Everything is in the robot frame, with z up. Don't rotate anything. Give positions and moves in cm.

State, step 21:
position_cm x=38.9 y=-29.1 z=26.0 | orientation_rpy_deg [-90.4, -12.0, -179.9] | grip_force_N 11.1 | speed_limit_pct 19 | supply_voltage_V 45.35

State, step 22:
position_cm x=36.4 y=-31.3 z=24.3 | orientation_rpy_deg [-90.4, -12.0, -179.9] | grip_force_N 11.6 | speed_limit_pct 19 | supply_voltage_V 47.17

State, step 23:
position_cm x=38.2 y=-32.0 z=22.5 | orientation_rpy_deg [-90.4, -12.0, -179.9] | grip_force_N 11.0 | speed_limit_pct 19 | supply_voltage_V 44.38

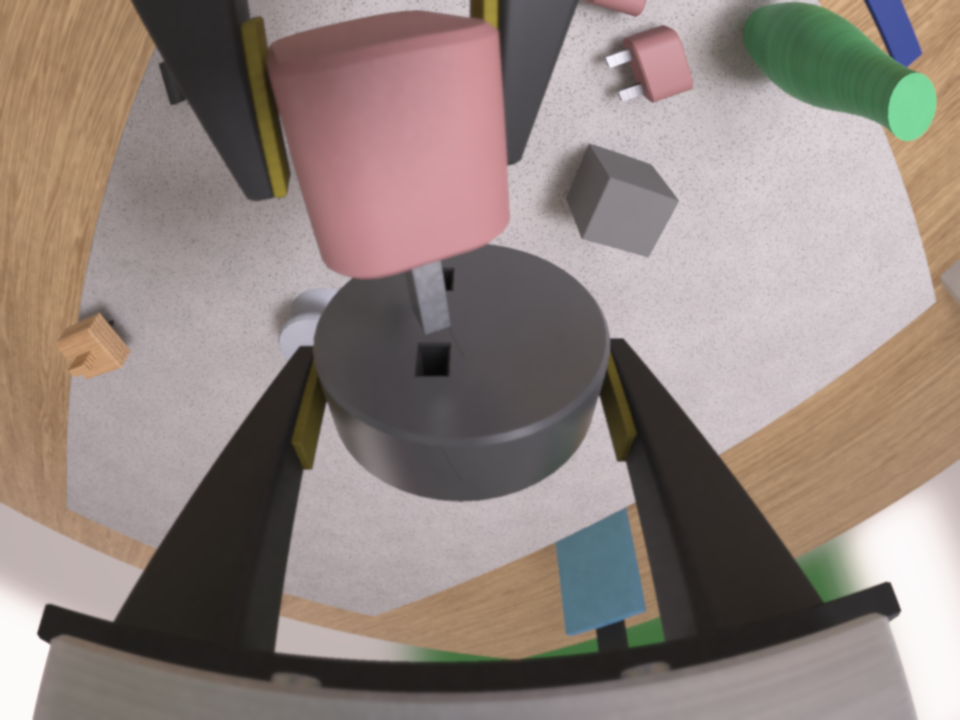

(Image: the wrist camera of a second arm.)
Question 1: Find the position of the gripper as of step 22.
x=36.4 y=-31.3 z=24.3
